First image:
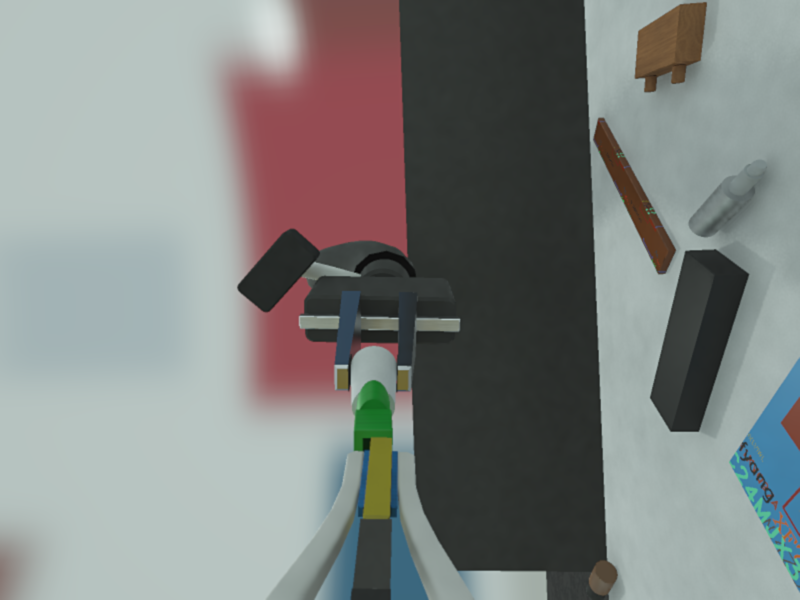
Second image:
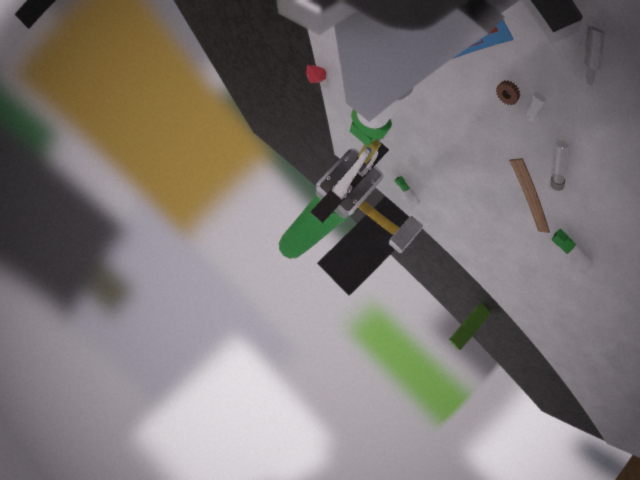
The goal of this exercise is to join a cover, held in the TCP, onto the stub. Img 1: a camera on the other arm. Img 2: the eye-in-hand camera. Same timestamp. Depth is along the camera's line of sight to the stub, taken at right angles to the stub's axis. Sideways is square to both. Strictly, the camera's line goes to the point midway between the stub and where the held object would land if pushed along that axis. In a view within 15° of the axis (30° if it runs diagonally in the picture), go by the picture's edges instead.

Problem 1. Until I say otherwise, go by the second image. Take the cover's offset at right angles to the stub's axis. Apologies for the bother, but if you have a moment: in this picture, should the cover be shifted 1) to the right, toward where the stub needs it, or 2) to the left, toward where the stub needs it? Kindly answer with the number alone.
1
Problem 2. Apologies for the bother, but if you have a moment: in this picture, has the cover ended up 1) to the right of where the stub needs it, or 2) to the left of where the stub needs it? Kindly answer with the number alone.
2
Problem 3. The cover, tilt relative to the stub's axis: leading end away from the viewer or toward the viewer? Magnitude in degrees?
Away, 3 degrees
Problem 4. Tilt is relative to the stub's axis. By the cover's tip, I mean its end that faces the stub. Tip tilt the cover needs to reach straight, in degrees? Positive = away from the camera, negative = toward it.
-3°
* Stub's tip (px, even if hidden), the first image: (381, 447)
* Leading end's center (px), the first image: (373, 450)
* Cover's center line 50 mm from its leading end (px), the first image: (373, 389)
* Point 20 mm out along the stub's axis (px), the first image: (383, 418)
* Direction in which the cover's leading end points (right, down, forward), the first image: [0.05, 0.30, -0.95]
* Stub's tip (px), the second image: (373, 142)
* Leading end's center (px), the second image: (364, 132)
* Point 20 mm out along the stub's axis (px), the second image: (380, 132)
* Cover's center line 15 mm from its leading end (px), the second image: (368, 124)
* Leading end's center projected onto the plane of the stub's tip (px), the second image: (362, 137)
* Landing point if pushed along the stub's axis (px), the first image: (371, 467)
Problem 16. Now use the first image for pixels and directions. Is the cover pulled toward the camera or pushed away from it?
pushed
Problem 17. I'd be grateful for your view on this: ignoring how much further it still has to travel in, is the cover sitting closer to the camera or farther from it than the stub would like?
farther
